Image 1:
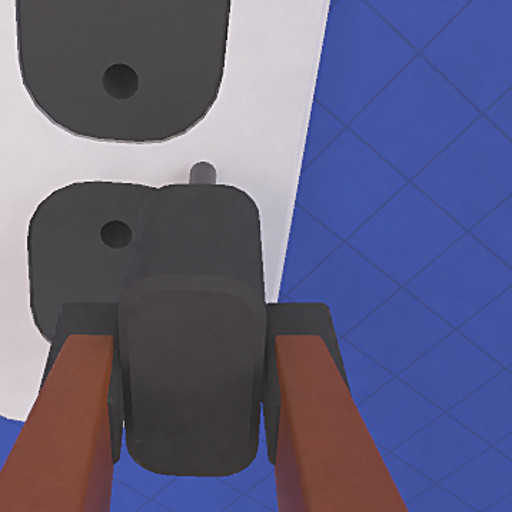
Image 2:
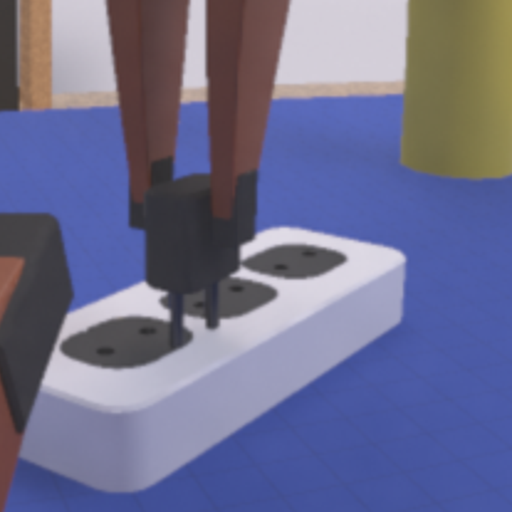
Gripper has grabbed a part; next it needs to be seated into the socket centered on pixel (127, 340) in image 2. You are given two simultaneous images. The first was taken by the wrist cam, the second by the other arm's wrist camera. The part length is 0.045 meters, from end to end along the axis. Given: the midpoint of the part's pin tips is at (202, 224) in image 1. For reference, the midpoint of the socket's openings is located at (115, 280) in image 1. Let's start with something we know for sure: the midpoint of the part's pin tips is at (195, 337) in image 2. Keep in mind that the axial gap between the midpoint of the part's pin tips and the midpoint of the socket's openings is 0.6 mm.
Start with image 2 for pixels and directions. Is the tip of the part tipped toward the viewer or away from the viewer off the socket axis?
Toward

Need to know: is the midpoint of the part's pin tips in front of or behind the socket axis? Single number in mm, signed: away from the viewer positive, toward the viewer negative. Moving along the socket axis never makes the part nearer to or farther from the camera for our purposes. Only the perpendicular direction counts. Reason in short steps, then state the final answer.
Image 2: tip at (195, 337), socket at (127, 340)
Image 1: tip at (202, 224), socket at (115, 280)
Let g be the gap along the axis, d the offset away from image 2's camera, and s the offset to the right in image 2
s ≈ 19.6 mm
In image 2 it looks 0.7 mm out along the axis: 0.92 g + 0.38 d - 0.01 s = 0.7
In image 1 it looks -11.8 mm out along the axis: 0.55 g - 0.6 d - 0.59 s = -11.8
Solving: g = 0.6 mm, d = 0.9 mm
So: 0.9

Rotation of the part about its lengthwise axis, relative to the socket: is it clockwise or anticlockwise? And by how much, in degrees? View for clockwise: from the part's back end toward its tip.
Anticlockwise, 5°
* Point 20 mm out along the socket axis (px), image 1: (104, 348)
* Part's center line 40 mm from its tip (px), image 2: (193, 200)
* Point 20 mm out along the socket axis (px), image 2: (125, 274)
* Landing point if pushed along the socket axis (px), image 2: (195, 339)
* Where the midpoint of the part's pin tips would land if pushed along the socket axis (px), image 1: (202, 223)

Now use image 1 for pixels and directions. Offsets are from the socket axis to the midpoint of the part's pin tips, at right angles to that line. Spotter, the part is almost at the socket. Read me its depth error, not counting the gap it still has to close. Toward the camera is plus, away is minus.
+13.1 mm

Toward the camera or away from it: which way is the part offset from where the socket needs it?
Toward
